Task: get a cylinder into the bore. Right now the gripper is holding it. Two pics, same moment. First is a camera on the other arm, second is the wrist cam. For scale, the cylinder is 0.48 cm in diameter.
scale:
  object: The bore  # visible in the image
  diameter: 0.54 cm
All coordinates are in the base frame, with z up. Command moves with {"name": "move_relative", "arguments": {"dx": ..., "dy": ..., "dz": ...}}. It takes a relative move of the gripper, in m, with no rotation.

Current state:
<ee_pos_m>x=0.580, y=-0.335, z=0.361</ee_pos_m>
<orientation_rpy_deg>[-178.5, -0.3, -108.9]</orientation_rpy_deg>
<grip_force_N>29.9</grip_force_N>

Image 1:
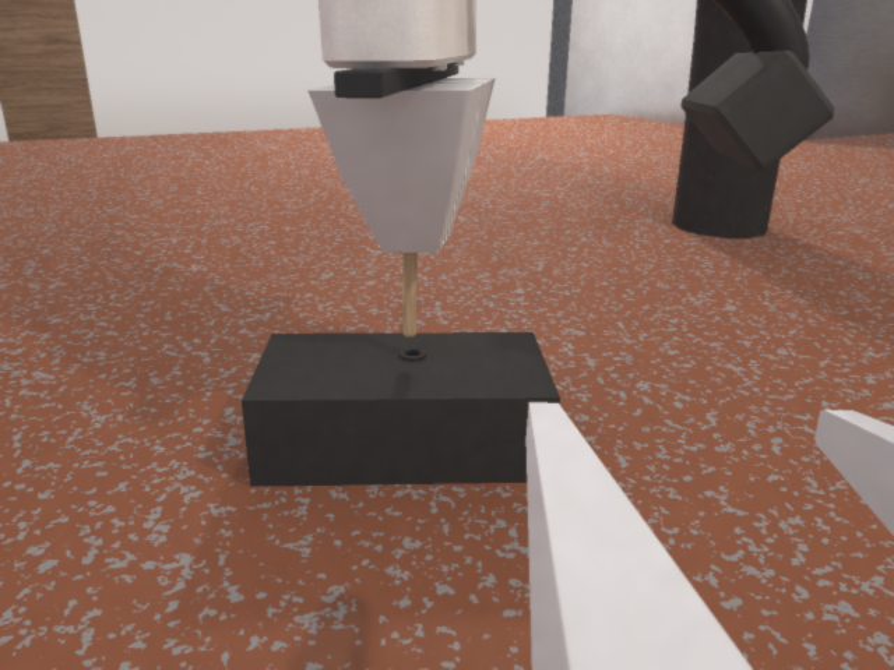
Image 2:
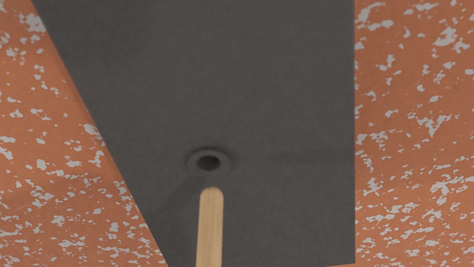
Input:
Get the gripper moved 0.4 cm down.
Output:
{"name": "move_relative", "arguments": {"dx": 0.000, "dy": 0.000, "dz": -0.004}}
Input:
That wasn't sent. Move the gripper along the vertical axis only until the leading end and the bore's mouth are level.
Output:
{"name": "move_relative", "arguments": {"dx": 0.000, "dy": 0.000, "dz": -0.006}}
